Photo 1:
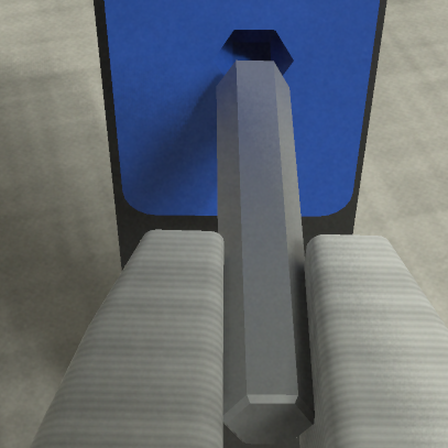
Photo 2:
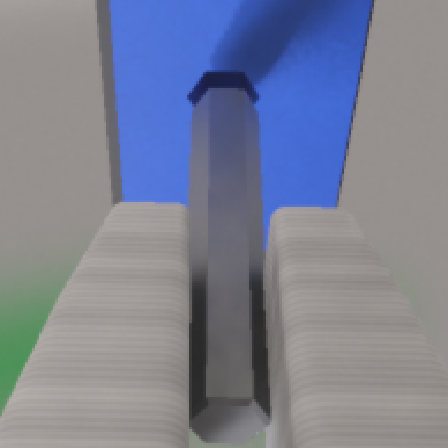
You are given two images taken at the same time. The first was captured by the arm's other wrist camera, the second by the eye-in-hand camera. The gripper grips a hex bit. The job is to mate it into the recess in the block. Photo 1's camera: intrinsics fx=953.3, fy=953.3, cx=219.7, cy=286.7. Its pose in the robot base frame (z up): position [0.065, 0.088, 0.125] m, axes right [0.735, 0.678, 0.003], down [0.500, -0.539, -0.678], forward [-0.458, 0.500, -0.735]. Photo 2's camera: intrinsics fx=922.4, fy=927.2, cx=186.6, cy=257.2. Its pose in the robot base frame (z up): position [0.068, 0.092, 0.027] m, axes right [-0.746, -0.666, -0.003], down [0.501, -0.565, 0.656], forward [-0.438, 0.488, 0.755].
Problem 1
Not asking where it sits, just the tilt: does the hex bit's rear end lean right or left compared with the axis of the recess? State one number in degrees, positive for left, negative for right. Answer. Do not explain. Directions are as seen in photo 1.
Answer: -1

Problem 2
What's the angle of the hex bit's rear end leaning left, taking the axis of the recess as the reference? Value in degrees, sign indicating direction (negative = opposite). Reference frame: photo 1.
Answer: -1

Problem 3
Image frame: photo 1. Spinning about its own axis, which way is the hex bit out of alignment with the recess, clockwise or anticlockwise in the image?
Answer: It's out clockwise.

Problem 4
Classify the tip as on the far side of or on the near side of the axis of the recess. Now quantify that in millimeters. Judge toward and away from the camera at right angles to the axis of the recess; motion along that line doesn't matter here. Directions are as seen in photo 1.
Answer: 0.6 mm to the far side

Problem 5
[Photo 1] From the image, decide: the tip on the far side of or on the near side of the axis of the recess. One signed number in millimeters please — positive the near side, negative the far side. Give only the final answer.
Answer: -0.6

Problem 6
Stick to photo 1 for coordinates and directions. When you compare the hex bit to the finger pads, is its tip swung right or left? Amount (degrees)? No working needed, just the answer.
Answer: 1° left

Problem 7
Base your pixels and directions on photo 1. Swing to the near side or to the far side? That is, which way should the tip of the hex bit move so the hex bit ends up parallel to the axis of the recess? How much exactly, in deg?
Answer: 2° to the far side

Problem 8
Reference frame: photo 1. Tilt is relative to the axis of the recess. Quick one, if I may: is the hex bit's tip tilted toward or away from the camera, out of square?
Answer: Toward
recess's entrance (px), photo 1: (253, 60)
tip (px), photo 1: (252, 84)
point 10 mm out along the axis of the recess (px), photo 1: (255, 137)
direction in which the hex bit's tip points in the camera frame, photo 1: [-0.01, -0.76, 0.65]
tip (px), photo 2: (225, 109)
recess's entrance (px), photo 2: (223, 97)
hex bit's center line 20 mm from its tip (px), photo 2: (226, 281)
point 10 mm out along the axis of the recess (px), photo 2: (225, 175)
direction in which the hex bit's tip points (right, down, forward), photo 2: [0.02, -0.73, 0.68]
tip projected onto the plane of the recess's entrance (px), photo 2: (224, 91)
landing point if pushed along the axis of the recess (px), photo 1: (252, 66)
